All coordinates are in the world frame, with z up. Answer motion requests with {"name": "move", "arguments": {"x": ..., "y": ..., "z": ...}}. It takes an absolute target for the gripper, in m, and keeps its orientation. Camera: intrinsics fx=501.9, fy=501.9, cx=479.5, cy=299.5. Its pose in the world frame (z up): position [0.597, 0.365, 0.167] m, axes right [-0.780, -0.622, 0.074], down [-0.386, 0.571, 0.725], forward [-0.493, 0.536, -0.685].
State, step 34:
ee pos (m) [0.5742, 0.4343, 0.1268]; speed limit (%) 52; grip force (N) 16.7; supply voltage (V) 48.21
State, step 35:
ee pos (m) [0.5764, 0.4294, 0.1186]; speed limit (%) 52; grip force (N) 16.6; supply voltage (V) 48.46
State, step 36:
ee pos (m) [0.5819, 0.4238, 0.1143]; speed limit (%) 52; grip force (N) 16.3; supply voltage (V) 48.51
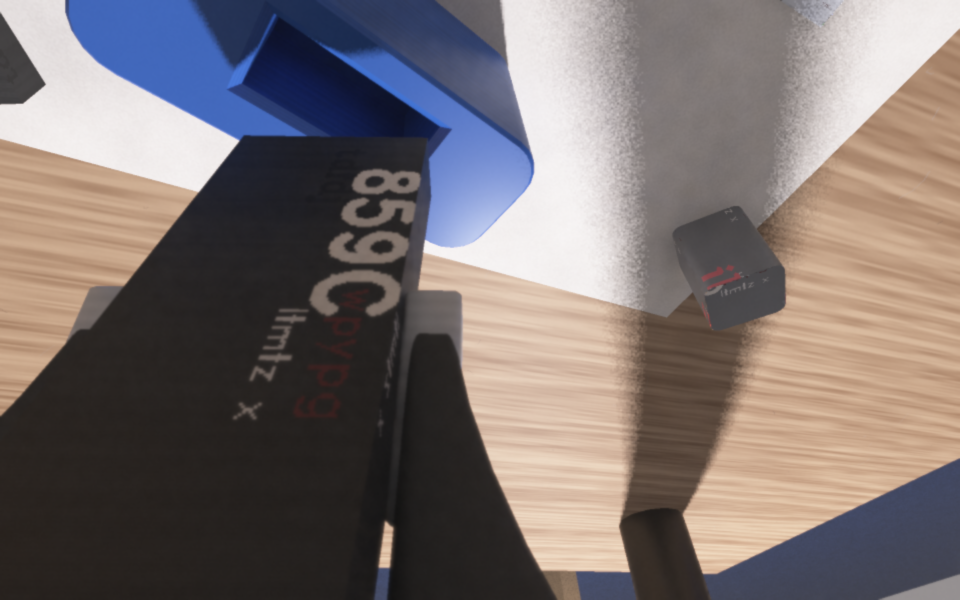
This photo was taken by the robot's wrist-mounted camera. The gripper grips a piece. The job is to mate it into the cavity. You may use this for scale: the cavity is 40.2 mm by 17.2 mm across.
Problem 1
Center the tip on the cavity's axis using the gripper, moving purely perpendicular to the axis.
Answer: {"name": "move", "arguments": {"x": 0.5848, "y": 0.4210, "z": 0.1143}}
